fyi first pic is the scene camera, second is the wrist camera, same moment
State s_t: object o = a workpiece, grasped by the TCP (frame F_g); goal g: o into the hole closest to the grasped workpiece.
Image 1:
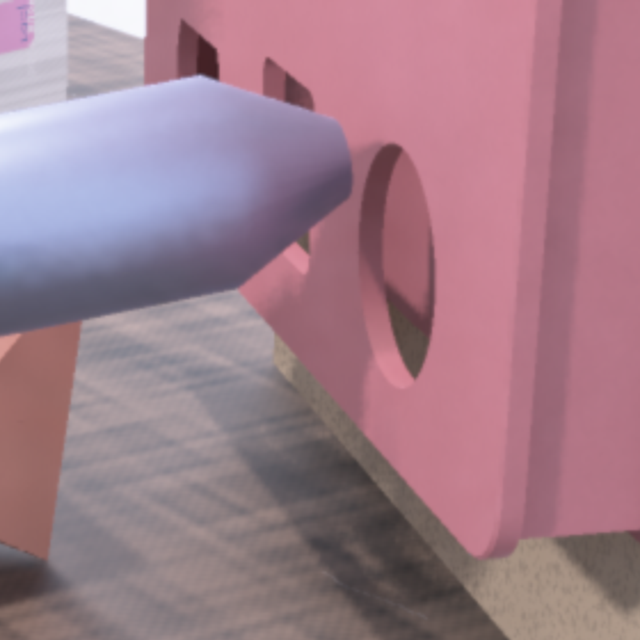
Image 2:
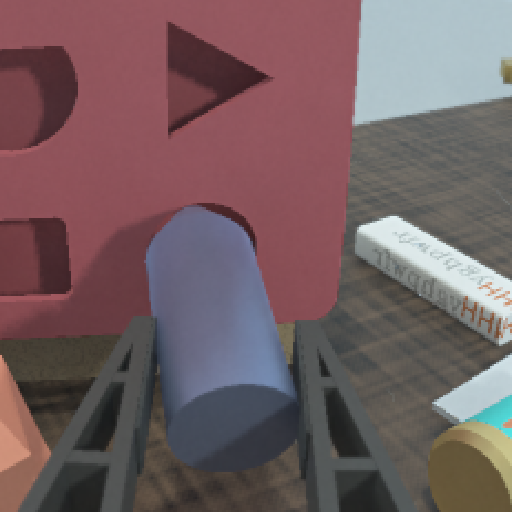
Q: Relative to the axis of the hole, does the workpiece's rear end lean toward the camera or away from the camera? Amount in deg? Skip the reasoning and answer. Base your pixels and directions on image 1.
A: Away, 2°
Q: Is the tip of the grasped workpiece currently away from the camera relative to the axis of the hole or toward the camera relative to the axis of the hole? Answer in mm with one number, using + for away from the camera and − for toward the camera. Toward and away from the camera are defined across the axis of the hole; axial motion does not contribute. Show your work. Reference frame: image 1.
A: Image 1: tip at (340, 158), hole at (395, 266)
Image 2: tip at (192, 221), hole at (202, 252)
Let g be the gap along the axis, d the offset away from image 1's camera, and s the offset downward in image 1
s ≈ -11.4 mm
In image 1 it looks 5.1 mm out along the axis: 0.95 g + 0.31 d + 0.01 s = 5.1
In image 2 it looks -0.6 mm across the axis (right is positive): -1.0 d + 0.07 s = -0.6
Solving: g = 5.6 mm, d = -0.2 mm
Answer: -0.2
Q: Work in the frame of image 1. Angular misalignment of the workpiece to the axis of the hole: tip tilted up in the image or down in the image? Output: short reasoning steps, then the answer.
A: Tip at (340, 158)
30 mm back along its center line: (59, 214)
If it were straight, that would be at (56, 174)
The difference has a component of 39.4 px down in the image
At about 9.9 px/mm, that's 39.4 / 9.9 = 4.0 mm
Its rear end leans asin(4.0 / 30) = 8° that way, so its tip points up in the image
Answer: Up
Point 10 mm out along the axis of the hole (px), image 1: (303, 272)
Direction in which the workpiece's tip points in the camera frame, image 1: [0.97, -0.21, 0.12]
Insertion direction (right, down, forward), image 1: [0.98, -0.08, 0.18]
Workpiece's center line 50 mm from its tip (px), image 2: (226, 388)
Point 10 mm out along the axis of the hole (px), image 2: (208, 274)
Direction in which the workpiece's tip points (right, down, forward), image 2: [-0.14, -0.53, 0.84]
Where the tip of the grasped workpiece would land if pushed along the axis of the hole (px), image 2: (189, 210)
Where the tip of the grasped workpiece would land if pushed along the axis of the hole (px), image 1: (391, 155)
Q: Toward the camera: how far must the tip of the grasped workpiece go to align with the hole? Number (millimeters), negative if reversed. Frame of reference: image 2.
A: -11.4
